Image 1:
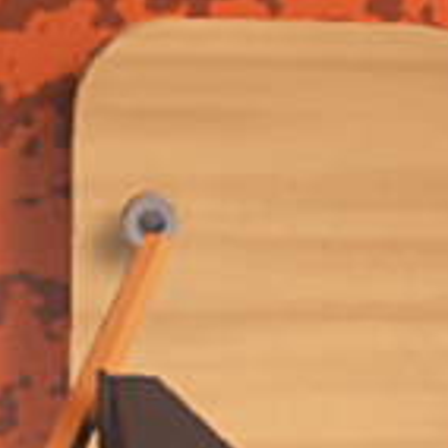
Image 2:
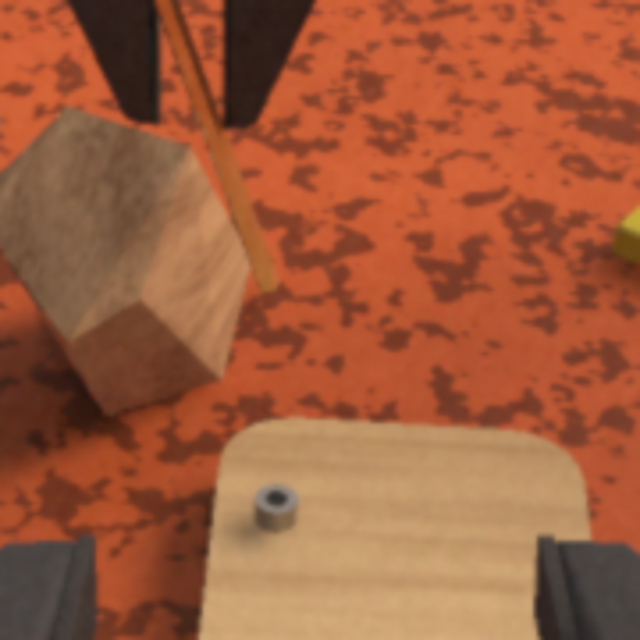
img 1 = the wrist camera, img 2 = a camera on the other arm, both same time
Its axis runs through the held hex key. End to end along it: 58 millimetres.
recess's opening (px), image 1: (151, 223)
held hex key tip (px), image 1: (156, 245)
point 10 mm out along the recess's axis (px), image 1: (158, 242)
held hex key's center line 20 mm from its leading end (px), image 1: (108, 352)
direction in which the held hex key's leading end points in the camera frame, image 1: [0.26, -0.39, 0.88]
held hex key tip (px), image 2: (269, 285)
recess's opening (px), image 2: (276, 498)
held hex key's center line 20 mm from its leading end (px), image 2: (231, 182)
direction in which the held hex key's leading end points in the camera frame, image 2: [0.22, 0.67, 0.71]
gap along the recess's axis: 34 mm
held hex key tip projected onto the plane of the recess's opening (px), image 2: (262, 474)
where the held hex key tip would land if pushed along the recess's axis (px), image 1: (132, 179)

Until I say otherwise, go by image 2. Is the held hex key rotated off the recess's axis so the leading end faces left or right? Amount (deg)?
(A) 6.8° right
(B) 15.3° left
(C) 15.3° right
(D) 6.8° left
C

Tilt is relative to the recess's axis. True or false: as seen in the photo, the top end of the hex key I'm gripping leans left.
True

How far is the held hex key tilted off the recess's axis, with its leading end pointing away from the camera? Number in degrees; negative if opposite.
+12.3

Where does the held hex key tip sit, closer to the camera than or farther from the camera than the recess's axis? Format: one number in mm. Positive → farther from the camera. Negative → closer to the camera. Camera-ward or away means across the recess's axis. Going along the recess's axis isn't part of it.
+5

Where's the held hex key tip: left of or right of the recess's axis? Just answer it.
left

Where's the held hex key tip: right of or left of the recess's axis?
left

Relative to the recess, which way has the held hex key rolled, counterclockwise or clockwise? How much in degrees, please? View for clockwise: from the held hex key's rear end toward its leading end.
Hard to tell from this view: probably between 10.0° clockwise and 19.0° counterclockwise. I'd look again from closer, or from another side.

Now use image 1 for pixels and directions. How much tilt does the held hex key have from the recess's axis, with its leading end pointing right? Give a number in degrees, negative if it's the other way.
+15.1

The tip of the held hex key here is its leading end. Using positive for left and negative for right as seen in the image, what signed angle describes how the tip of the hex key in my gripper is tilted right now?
-15.1°

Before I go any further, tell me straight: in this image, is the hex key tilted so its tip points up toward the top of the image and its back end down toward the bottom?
Yes

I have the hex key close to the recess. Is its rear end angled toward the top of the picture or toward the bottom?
Bottom
